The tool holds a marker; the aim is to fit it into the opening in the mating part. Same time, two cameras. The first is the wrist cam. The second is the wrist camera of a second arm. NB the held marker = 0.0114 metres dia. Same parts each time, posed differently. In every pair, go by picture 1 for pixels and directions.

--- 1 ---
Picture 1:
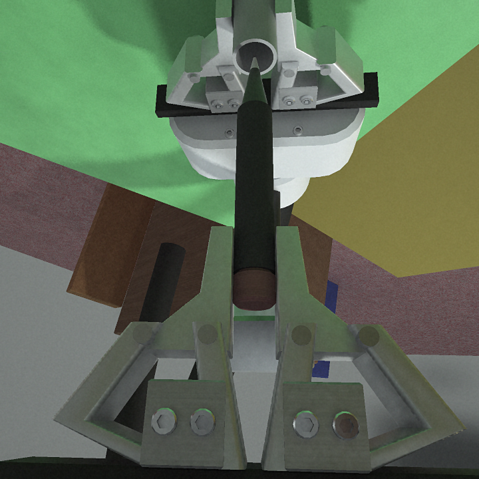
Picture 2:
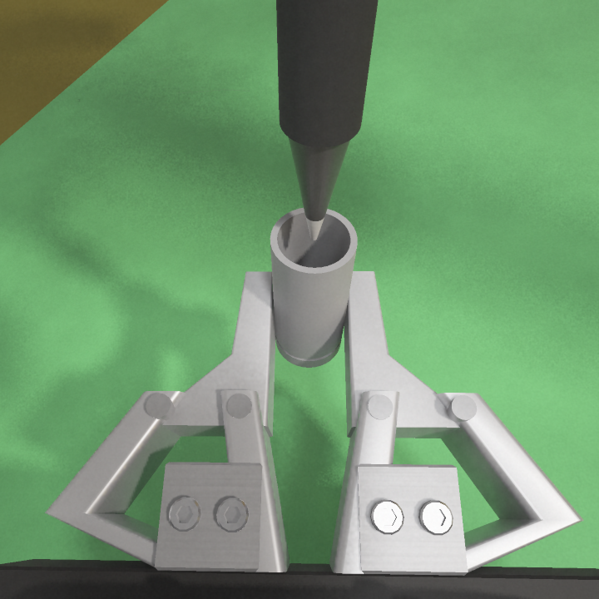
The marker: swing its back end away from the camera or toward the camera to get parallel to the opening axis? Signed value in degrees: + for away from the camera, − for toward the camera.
0

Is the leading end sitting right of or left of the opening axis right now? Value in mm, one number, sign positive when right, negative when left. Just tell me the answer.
0.0

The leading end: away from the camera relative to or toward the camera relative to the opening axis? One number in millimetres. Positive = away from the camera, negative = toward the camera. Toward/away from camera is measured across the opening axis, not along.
0.0

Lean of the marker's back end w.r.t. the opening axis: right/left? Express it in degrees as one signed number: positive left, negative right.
0

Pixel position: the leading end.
(254, 58)

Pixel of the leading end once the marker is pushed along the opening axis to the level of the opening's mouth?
(254, 58)

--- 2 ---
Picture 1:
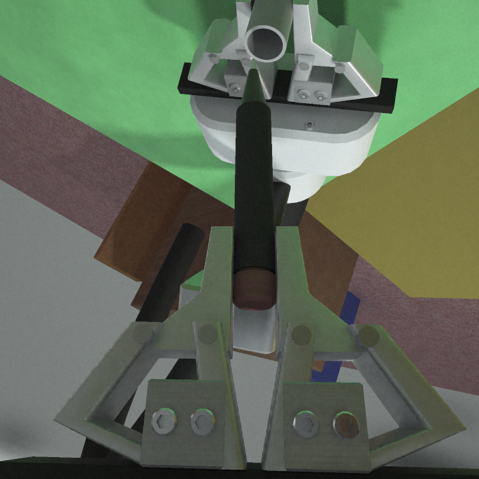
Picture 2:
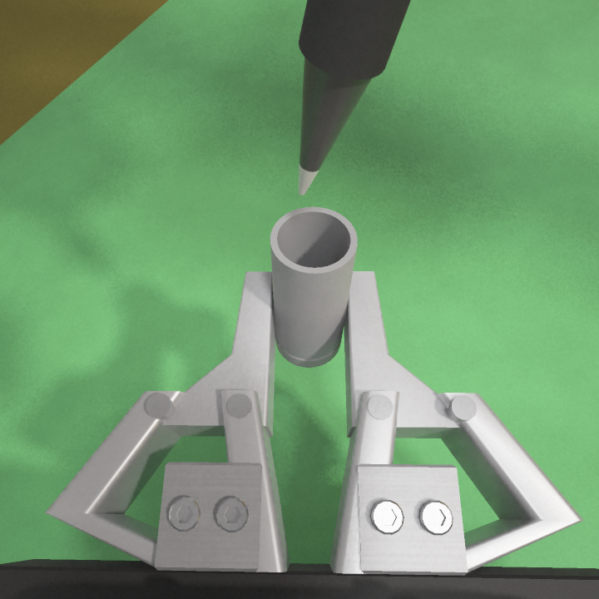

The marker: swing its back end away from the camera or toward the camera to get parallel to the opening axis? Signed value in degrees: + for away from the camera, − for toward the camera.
3

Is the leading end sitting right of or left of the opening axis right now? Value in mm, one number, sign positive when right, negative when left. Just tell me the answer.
-2.7

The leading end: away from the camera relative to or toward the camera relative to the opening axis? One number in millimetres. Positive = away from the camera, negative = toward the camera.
-0.9

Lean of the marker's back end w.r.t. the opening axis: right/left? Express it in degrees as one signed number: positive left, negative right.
-11

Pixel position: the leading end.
(253, 59)

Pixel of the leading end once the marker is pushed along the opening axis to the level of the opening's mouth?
(258, 40)

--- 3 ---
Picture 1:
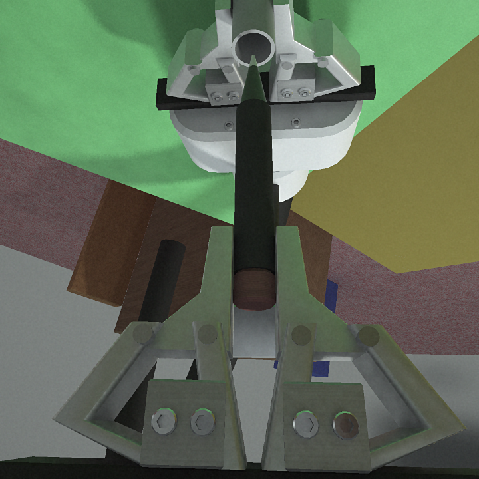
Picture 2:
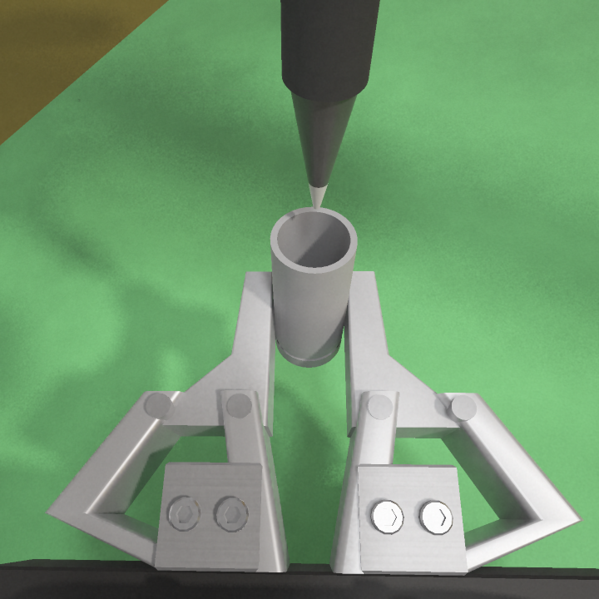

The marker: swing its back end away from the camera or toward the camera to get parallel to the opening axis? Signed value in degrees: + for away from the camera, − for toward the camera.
-1

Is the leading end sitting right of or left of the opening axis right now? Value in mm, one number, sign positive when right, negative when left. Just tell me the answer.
0.1

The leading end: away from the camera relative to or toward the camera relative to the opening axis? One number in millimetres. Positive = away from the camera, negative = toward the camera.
-2.1

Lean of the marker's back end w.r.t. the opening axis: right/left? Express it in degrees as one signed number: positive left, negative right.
0

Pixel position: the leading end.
(253, 55)

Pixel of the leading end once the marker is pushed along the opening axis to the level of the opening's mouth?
(253, 44)

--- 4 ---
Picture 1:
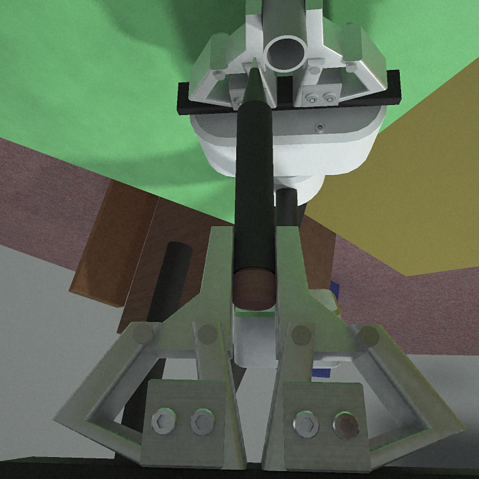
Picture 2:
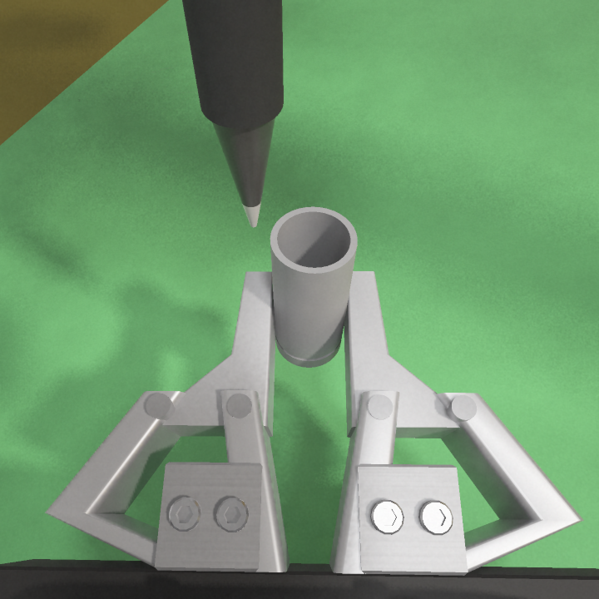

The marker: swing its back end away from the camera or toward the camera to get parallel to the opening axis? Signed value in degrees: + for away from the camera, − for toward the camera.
0

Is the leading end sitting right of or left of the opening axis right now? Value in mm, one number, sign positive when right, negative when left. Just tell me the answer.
-10.8

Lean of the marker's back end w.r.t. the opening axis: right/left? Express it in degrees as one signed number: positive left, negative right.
0

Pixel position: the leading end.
(254, 58)

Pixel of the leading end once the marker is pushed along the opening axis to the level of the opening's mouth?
(254, 54)
